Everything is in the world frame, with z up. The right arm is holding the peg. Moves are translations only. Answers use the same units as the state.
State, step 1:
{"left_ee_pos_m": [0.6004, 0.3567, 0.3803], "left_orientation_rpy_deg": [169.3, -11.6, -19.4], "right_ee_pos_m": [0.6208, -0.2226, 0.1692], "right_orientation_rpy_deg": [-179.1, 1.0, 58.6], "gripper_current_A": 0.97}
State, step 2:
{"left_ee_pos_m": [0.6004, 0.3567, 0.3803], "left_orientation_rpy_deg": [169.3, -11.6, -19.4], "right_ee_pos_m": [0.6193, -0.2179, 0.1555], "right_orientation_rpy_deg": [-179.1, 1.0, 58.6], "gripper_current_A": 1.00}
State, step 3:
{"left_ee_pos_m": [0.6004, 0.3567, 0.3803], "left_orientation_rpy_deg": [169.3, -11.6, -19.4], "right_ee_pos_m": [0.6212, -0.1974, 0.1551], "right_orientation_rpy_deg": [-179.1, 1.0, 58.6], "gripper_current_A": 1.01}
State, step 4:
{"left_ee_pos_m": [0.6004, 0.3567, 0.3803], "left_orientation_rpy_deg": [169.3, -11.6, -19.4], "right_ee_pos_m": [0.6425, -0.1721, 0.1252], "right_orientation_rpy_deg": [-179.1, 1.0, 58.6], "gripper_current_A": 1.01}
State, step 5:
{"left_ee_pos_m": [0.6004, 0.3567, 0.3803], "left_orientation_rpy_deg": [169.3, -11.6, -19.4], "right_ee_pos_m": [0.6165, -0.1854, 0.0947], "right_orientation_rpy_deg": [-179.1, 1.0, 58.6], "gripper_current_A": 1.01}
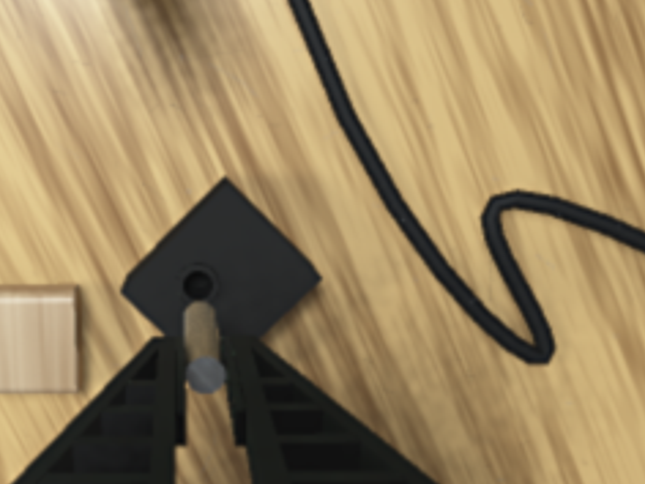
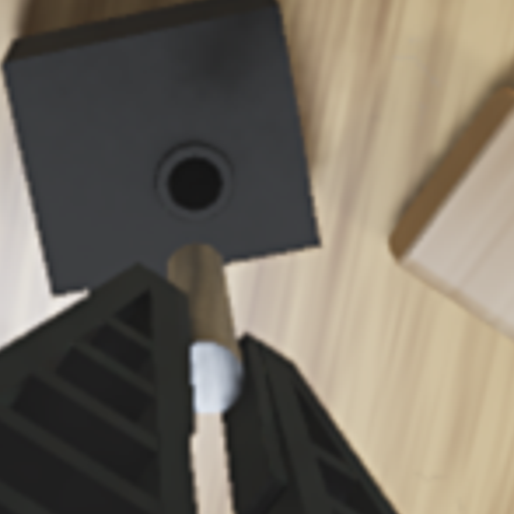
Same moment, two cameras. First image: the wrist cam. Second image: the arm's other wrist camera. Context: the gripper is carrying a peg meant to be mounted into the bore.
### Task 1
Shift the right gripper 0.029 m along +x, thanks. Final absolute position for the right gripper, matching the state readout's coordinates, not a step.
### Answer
[0.6455, -0.1854, 0.0947]

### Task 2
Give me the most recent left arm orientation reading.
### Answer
[169.3, -11.6, -19.4]
